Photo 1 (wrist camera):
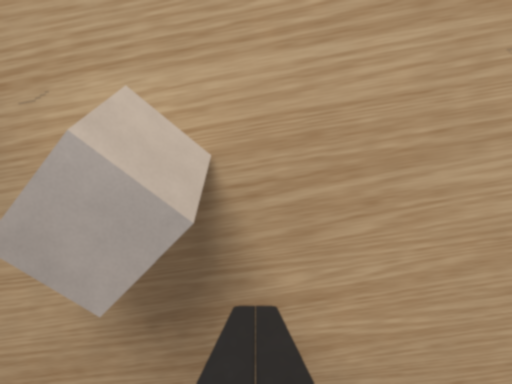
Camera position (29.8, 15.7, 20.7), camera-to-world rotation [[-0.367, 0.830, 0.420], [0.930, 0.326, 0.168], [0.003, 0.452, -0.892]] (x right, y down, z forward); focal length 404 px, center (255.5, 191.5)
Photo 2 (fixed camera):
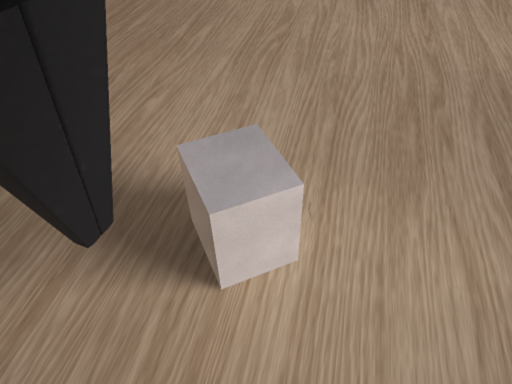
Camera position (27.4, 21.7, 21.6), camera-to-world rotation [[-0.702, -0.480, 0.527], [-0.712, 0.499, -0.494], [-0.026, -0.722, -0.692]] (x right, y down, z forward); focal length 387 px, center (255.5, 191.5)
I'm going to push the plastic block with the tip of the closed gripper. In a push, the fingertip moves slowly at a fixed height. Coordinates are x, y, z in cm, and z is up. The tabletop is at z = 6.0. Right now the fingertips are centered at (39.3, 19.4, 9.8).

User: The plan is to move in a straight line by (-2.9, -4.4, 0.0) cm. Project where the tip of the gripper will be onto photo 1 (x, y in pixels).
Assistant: (154, 206)

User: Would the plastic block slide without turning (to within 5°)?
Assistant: No.

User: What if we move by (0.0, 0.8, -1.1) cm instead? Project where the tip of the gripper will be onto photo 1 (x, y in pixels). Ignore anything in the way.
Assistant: (273, 295)

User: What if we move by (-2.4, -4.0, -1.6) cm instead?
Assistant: (174, 197)

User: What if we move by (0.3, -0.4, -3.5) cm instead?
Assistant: (244, 254)
